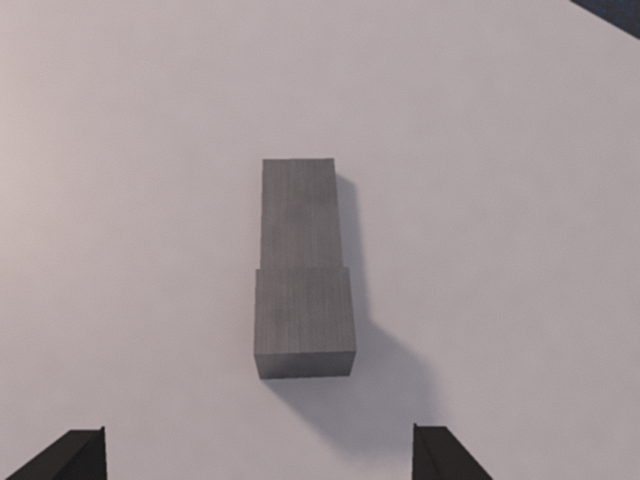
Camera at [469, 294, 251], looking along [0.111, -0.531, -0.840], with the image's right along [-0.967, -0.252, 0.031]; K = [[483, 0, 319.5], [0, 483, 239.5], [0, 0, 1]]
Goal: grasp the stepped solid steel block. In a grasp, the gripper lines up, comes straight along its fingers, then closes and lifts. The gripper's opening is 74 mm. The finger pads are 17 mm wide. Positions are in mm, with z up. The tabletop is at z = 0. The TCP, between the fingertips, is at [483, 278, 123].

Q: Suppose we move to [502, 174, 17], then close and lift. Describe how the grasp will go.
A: It's held firmly, and lifts cleanly.
